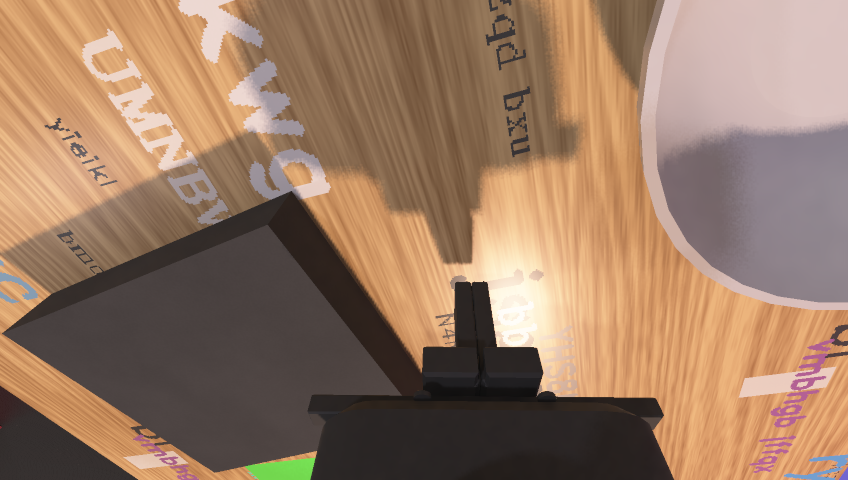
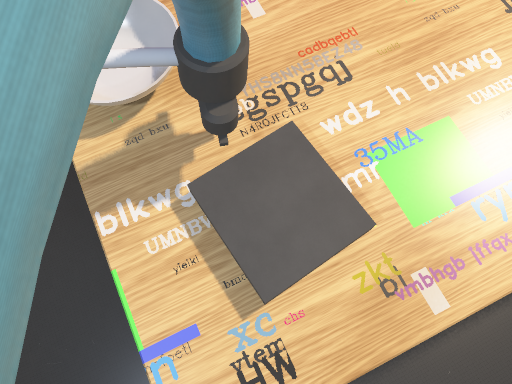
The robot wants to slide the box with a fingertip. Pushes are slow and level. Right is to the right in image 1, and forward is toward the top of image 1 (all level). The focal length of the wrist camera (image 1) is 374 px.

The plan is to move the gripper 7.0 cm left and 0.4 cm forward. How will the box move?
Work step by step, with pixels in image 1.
The push goes from (469, 297) to (292, 286).
In image 1, it goes mostly left.
The center of mass is at (244, 362). Projected to the push's height, it's at (242, 367).
The push's line passes above the center of mass.
Pushing left, above the center of mass, turns it counterclockwise.
Answer: It slides, and turns counterclockwise by about 10° (seen from above).
